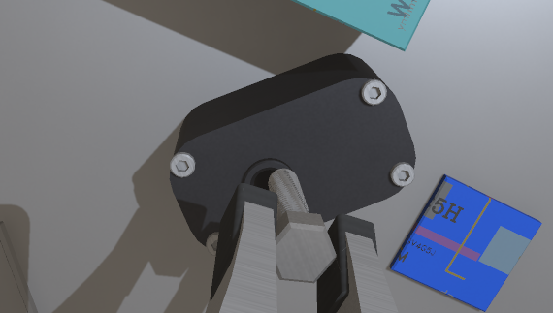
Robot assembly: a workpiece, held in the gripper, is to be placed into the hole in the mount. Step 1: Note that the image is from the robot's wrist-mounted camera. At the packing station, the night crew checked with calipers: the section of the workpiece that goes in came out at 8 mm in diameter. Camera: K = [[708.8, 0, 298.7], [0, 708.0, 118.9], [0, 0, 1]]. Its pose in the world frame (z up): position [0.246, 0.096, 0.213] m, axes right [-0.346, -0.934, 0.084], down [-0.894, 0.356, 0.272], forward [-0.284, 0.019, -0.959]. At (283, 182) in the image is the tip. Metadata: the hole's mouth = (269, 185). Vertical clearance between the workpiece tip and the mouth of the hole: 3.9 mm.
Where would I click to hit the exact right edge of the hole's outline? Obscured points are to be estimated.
(285, 183)
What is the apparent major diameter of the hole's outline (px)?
31
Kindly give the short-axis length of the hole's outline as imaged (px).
29
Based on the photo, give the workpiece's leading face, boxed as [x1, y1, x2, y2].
[268, 168, 297, 196]
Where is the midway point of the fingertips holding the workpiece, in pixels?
(297, 222)
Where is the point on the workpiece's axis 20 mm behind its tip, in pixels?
(290, 210)
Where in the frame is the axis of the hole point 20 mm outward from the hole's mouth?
(273, 216)
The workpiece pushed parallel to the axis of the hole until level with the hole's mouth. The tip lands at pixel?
(282, 176)
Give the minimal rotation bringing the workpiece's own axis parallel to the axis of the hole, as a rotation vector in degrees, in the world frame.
[-2, -1, 0]
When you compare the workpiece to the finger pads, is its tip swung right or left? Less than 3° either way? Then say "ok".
ok
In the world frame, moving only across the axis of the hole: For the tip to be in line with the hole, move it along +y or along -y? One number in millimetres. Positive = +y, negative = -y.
+4.0
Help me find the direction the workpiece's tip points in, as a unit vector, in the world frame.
[-0.02, 0.03, -1.00]
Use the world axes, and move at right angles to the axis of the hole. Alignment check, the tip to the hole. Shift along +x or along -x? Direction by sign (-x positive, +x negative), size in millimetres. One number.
+1.1
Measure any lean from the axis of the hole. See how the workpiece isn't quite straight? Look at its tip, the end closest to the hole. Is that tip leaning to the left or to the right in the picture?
Left
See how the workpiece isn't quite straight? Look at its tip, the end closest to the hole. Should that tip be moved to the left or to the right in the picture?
Right
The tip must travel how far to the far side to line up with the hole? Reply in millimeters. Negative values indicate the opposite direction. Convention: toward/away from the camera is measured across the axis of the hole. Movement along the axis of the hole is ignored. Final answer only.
+2.0
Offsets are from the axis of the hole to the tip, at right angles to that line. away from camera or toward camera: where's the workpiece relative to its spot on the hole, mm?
toward camera, 2.0 mm
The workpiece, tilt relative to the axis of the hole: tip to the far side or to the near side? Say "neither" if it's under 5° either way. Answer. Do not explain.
neither
